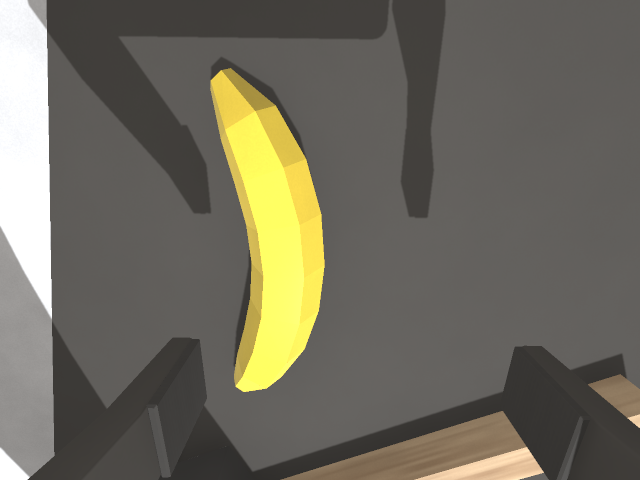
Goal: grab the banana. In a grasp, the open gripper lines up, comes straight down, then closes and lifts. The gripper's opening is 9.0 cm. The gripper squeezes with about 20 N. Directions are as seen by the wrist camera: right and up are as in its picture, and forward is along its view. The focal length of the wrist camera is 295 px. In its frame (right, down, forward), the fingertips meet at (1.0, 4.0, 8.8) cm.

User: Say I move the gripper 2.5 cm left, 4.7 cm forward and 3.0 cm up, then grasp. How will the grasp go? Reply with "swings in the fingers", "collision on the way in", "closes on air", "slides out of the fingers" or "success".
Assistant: success
